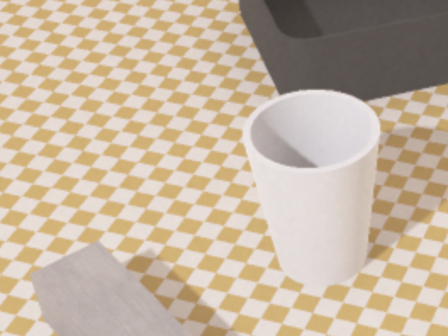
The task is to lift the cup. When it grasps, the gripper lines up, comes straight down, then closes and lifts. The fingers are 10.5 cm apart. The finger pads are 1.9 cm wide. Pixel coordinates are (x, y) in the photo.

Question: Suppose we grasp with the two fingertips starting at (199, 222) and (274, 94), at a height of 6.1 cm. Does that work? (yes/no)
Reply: no
